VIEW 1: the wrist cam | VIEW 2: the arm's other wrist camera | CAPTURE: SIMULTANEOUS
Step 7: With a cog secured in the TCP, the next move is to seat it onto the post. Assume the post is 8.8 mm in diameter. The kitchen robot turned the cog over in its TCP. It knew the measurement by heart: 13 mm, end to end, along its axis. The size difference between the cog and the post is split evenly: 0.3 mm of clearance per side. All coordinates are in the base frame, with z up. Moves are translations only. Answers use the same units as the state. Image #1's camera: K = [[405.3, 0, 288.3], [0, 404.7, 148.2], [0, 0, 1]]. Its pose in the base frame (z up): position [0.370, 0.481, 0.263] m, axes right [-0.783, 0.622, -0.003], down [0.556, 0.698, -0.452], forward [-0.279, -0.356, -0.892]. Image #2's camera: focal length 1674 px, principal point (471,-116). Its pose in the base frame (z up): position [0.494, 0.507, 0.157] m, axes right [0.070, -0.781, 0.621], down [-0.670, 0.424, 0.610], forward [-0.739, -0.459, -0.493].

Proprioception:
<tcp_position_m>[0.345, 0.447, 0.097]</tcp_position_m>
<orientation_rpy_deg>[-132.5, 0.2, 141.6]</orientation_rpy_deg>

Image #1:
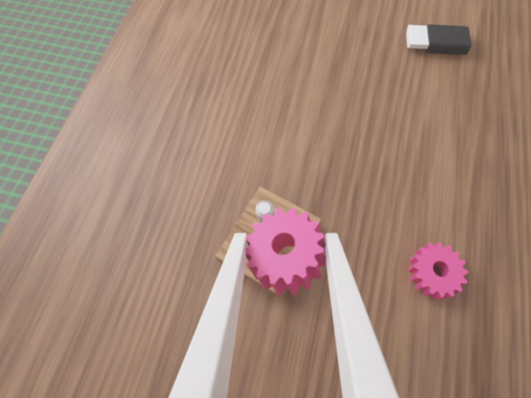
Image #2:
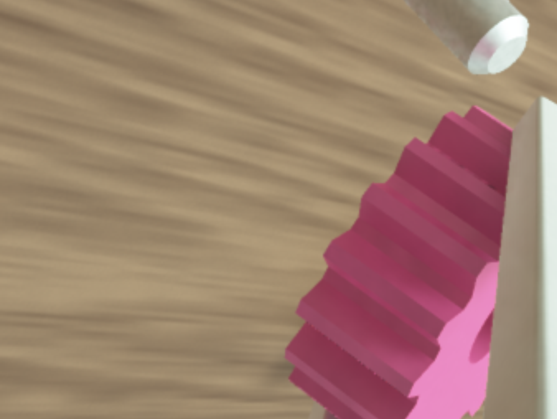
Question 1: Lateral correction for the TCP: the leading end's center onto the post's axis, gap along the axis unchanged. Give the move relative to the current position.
[-0.007, -0.028, 0.000]
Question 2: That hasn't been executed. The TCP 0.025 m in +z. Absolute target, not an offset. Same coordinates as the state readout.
[0.345, 0.447, 0.122]
